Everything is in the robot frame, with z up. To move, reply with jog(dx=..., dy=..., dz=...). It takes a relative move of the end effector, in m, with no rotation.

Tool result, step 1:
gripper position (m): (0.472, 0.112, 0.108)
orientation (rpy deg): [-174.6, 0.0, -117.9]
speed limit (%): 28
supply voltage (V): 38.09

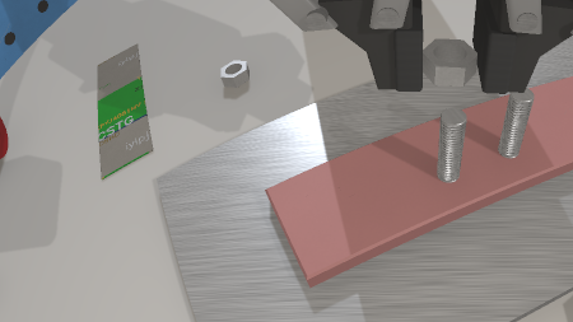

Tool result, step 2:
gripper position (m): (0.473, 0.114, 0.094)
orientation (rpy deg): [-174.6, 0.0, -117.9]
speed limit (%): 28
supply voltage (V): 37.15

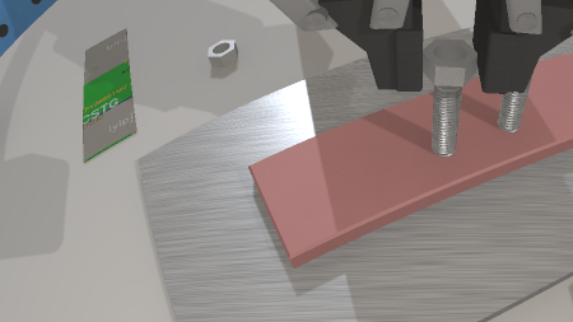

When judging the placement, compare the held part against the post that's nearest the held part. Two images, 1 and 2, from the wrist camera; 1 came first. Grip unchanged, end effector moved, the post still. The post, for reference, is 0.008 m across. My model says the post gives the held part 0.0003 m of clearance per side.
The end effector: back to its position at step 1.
jog(dx=-0.001, dy=-0.002, dz=0.014)
